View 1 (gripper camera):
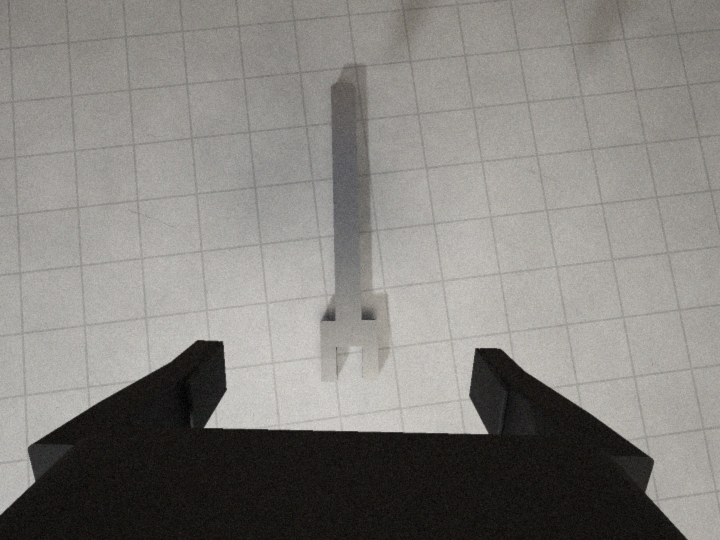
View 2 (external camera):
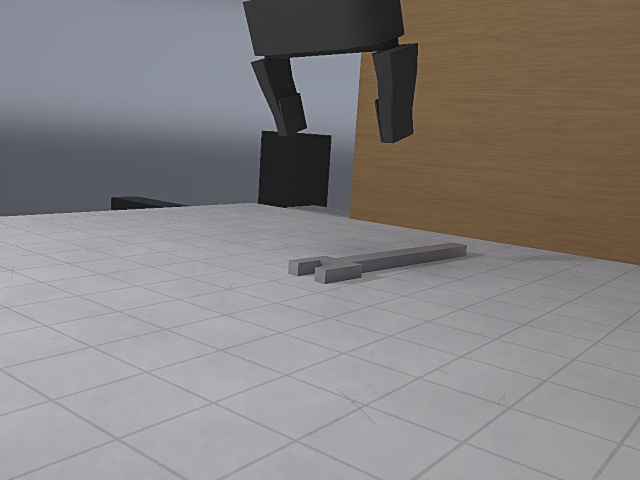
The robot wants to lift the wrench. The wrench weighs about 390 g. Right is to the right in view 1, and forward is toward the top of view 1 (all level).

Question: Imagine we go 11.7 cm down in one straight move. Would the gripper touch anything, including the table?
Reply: Yes.
